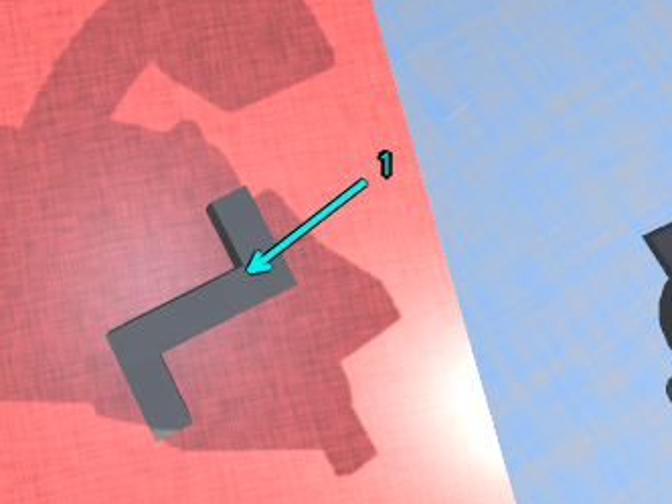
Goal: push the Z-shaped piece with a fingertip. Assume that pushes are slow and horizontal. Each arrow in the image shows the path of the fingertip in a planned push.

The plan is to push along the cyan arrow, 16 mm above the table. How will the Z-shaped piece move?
It slides along with almost no turn.

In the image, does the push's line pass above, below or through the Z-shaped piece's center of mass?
Through it

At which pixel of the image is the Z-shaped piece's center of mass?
[199, 308]
